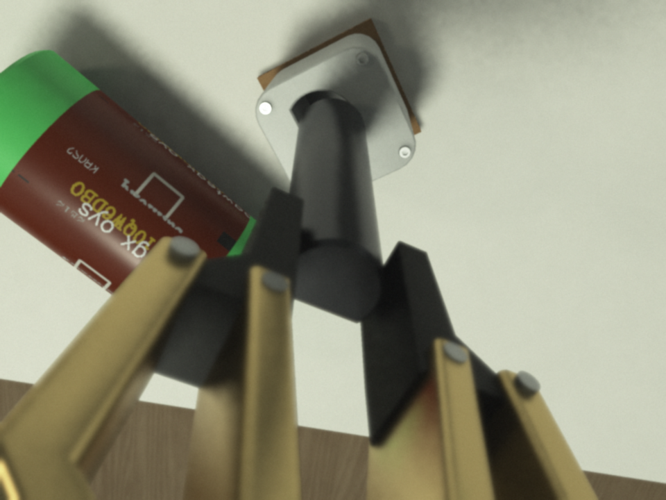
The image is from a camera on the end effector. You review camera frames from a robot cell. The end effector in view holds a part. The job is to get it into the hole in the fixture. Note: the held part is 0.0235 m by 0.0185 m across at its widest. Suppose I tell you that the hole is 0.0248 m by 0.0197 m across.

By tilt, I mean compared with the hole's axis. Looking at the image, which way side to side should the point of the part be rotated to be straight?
Right
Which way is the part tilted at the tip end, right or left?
Left
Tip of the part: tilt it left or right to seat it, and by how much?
Right by 2.7°
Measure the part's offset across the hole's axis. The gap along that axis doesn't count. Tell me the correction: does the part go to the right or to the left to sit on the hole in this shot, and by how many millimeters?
To the left, 3.8 millimeters
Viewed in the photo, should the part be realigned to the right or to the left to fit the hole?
Left
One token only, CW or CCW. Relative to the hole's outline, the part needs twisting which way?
CW
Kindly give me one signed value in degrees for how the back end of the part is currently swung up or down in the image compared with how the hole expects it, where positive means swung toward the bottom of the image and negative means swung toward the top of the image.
+5.5°
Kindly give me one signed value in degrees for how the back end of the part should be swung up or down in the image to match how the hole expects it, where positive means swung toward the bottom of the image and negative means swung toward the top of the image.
-5.5°
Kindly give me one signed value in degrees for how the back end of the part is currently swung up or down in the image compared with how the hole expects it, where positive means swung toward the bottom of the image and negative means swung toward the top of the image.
+5.5°
